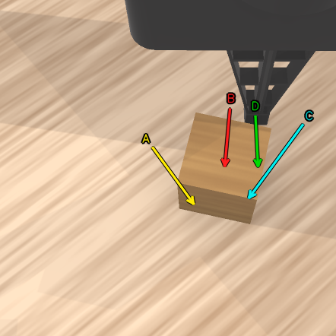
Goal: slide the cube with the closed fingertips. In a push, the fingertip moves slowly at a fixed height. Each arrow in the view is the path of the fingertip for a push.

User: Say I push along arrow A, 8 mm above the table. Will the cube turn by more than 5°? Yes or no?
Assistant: Yes
